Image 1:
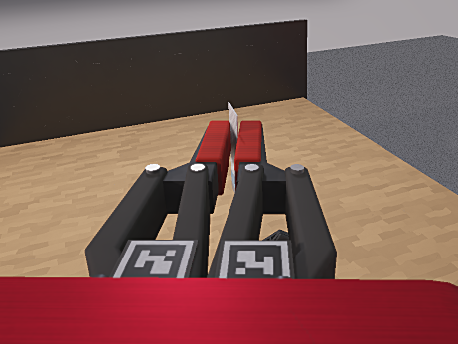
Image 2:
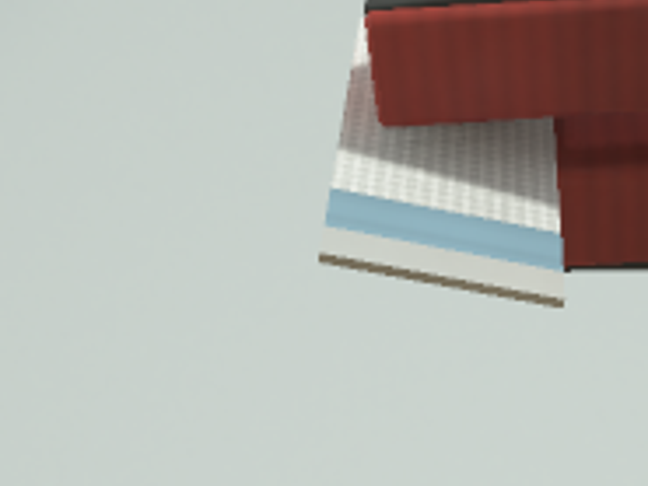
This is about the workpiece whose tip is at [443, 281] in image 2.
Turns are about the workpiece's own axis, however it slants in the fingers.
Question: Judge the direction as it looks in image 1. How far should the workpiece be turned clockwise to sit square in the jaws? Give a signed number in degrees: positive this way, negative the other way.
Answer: +16.1
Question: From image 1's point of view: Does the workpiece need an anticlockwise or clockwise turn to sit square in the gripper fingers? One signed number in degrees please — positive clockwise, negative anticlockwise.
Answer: +16.1
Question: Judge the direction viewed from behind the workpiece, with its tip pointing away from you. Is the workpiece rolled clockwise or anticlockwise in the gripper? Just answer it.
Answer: Anticlockwise
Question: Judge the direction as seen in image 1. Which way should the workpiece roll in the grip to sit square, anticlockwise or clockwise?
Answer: Clockwise
